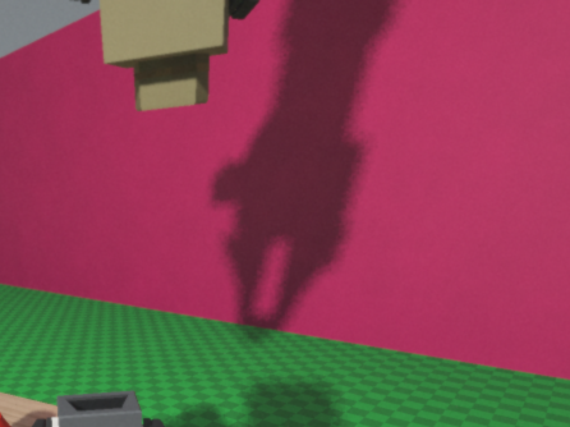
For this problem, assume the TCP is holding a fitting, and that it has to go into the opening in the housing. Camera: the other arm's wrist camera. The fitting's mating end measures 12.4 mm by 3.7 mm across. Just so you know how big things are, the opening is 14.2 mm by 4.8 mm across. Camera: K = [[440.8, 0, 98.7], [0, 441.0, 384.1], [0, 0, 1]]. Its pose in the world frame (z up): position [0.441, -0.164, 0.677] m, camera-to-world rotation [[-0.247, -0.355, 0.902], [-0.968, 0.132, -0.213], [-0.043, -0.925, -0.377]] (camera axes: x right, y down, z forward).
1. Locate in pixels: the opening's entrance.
(98, 402)

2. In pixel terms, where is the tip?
(169, 107)

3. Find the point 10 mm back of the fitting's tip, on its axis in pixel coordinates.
(168, 32)

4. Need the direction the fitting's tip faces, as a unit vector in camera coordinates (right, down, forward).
[0.10, 0.85, 0.52]

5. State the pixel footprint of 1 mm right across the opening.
4.2

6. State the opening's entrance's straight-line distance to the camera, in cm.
10.5 cm

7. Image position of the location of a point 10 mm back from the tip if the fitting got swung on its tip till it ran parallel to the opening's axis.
(174, 31)

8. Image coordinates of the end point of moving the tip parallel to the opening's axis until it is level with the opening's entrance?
(149, 402)

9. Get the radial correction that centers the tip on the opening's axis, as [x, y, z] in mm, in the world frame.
[2.9, 11.9, 0.5]

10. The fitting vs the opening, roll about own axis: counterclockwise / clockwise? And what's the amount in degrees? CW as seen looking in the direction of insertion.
Clockwise, 24 deg

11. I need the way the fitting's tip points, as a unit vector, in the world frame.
[0.14, -0.09, -0.99]

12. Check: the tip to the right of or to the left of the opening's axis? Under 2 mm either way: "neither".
Right

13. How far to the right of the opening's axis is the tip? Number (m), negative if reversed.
0.0122

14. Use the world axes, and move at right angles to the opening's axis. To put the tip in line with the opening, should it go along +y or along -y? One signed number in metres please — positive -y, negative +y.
-0.0119

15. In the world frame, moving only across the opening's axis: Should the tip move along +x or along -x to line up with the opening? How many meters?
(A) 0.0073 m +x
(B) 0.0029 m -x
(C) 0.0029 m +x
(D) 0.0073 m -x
C

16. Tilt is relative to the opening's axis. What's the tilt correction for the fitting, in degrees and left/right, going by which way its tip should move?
6° left

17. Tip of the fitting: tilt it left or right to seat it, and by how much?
Left by 6°

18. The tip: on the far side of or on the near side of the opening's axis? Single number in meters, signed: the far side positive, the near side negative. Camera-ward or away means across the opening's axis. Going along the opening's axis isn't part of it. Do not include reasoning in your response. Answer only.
0.0010

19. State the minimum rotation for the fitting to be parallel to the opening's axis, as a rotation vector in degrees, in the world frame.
[5, -1, 1]
